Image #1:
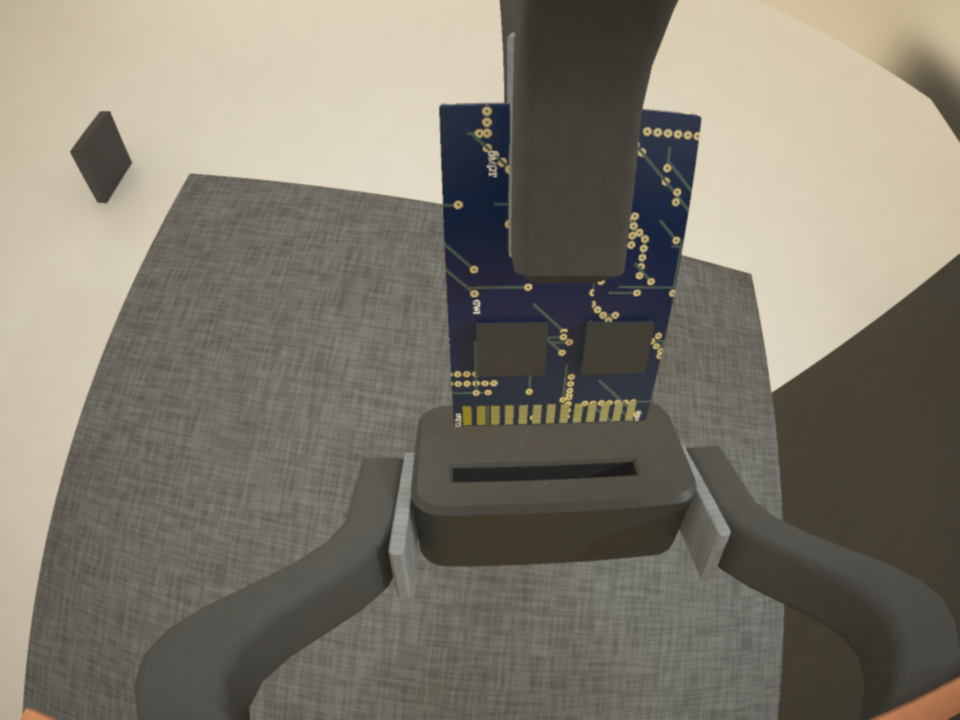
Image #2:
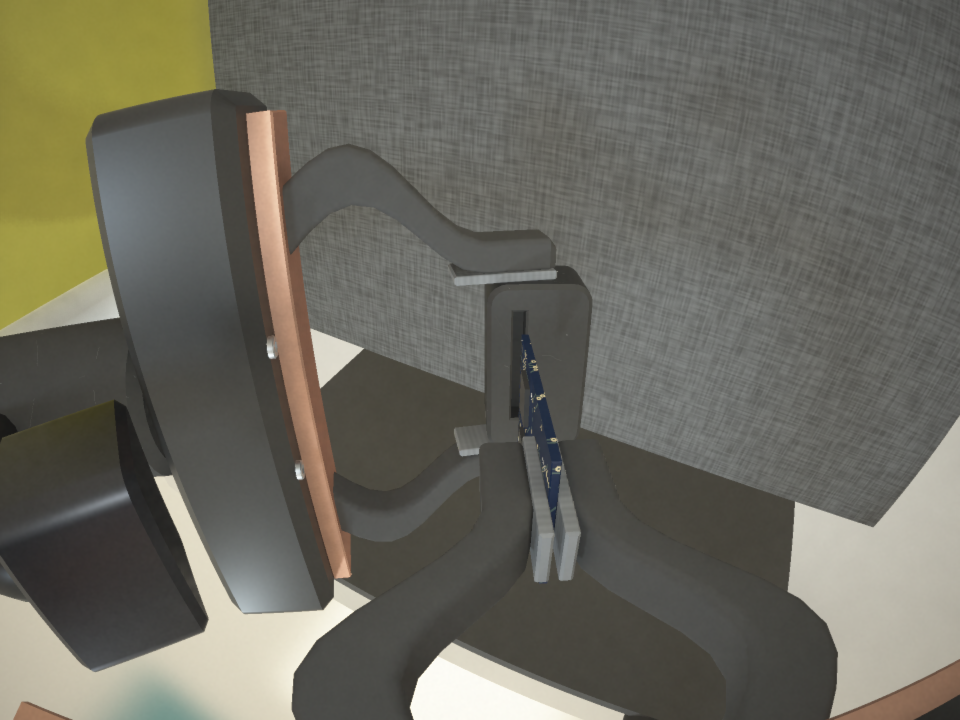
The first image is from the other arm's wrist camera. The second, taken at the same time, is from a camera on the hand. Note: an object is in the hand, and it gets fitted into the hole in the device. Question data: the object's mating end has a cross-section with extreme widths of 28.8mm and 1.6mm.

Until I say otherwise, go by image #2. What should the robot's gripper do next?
It's lined up and straight, so guide it straight in.
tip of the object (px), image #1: (551, 421)
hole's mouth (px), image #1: (546, 470)
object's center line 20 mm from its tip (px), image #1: (562, 302)
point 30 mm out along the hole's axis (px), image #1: (562, 308)
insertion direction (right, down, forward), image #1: [0.01, 0.81, 0.58]
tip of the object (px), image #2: (522, 390)
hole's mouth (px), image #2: (518, 368)
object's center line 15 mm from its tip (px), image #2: (530, 427)
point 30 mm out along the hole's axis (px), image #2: (532, 439)
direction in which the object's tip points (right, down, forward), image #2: [-0.03, -0.46, 0.89]
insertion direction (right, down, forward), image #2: [-0.03, -0.46, 0.89]
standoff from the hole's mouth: 1.08 cm
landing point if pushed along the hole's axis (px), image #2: (518, 368)
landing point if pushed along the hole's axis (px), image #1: (546, 470)

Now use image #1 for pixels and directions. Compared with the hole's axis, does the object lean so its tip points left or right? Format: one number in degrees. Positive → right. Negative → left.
0
